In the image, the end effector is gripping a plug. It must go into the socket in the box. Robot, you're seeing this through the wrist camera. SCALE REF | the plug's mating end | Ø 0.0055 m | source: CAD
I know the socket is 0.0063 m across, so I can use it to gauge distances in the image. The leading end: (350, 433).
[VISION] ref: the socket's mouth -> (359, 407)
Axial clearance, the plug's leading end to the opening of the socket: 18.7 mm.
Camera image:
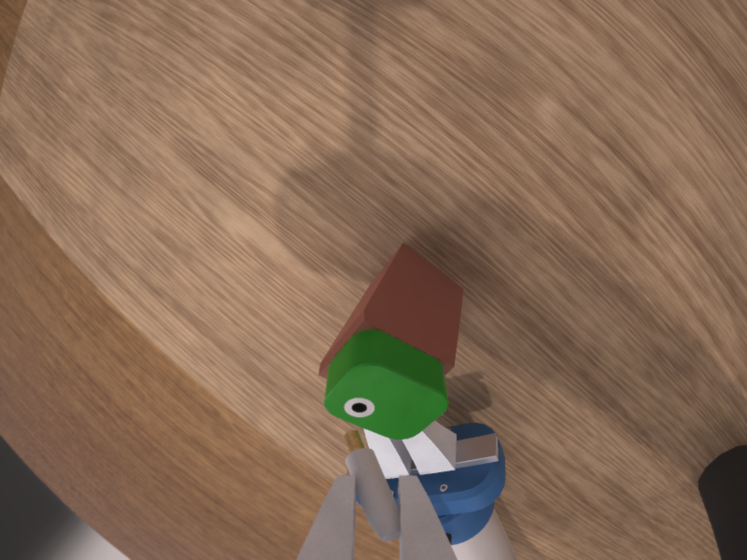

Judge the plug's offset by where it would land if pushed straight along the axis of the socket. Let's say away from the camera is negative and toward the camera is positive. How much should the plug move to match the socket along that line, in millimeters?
-7.6 mm

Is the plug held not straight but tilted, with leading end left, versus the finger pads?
yes

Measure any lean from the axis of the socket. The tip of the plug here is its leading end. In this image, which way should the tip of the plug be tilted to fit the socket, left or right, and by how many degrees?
Right, 19 degrees

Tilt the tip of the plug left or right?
Right

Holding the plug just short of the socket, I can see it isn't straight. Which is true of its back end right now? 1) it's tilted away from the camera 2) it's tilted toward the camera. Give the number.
2

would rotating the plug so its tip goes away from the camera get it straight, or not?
no

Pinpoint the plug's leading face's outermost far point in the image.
(350, 436)

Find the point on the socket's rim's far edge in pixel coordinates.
(359, 412)

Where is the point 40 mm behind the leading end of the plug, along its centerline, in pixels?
(389, 529)

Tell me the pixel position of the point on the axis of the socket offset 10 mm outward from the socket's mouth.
(358, 427)

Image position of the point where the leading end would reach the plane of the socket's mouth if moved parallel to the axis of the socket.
(353, 395)

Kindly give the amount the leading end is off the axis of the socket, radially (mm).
8.0 mm
